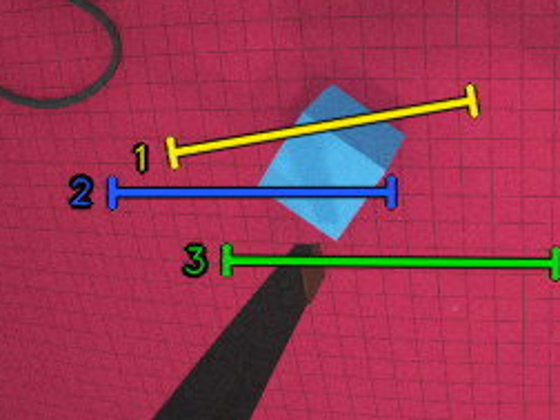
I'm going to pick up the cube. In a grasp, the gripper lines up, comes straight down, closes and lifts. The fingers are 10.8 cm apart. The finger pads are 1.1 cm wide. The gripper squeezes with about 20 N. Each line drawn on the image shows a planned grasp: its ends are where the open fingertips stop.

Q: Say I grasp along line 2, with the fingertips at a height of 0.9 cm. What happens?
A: A finger catches its edge, and pushes it aside.
